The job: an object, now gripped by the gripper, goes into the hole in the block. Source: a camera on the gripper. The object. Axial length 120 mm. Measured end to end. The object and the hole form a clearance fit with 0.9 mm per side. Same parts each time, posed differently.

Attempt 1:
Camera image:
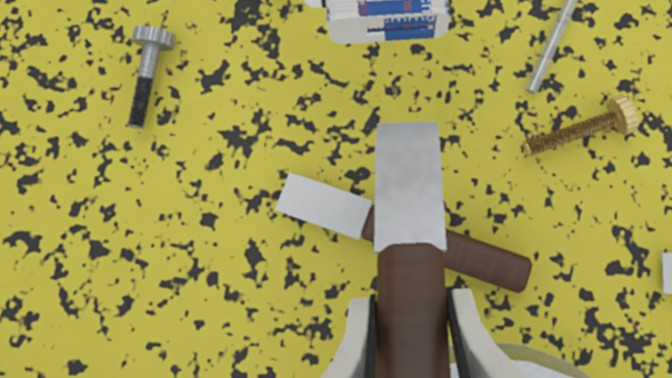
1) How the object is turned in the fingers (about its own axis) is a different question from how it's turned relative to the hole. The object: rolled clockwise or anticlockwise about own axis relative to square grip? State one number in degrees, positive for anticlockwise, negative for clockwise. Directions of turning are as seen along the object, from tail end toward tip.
-0.5

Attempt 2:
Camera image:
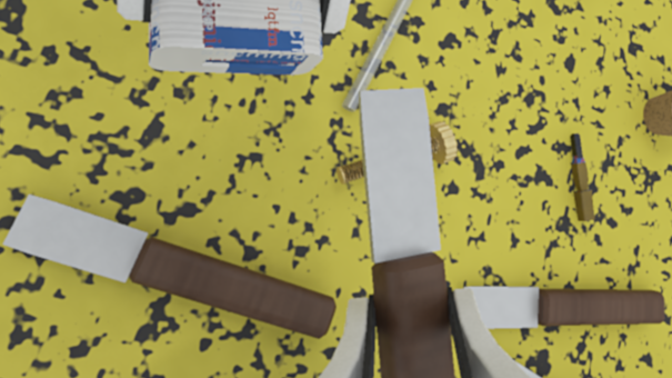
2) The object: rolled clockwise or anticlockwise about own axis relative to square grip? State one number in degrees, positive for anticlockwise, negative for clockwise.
-28.2

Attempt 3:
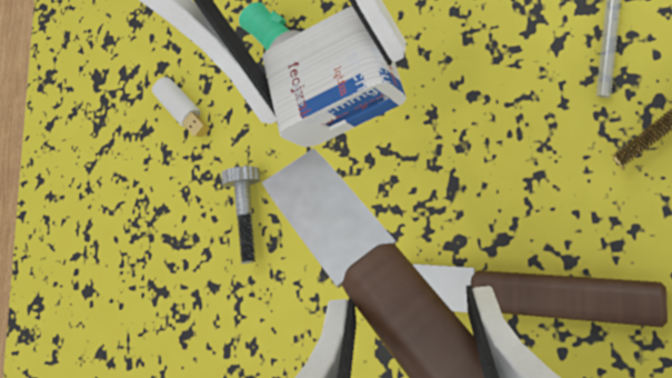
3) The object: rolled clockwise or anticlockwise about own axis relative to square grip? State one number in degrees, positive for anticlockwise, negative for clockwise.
7.9

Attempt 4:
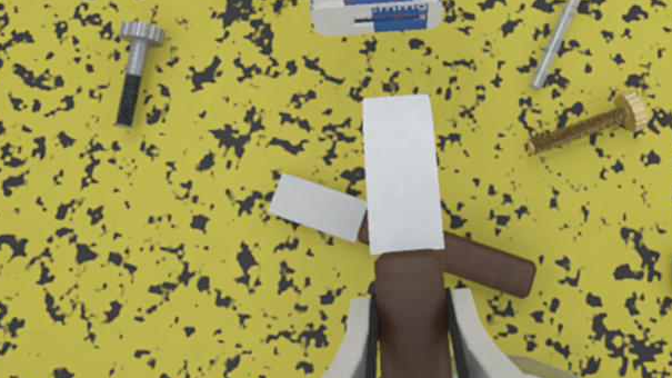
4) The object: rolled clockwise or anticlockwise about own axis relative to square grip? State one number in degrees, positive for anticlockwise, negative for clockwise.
0.0

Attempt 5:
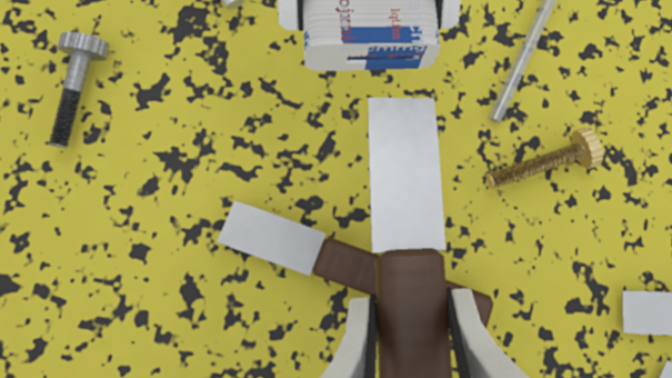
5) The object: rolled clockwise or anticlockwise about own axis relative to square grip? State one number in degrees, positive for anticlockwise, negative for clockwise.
-8.9

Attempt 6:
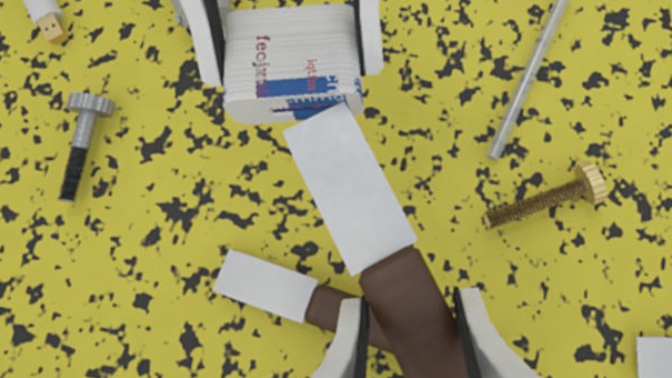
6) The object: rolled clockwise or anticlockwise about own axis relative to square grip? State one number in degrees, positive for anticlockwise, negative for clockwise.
-1.3

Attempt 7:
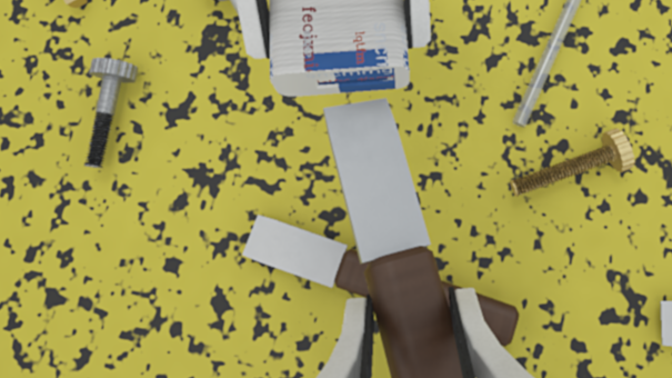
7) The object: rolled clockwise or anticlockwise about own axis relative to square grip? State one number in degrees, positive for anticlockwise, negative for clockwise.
-18.6

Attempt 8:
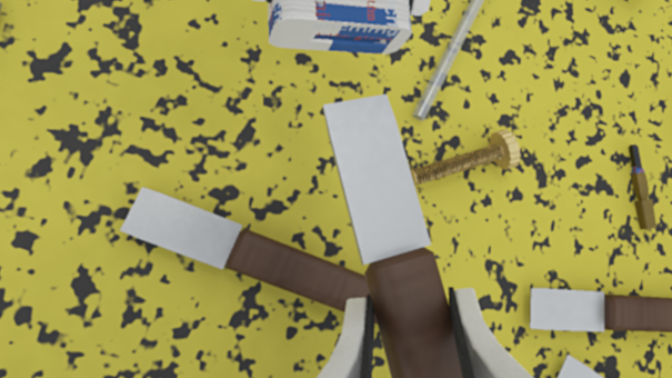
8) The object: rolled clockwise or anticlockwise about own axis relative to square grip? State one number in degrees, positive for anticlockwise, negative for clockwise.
-22.2
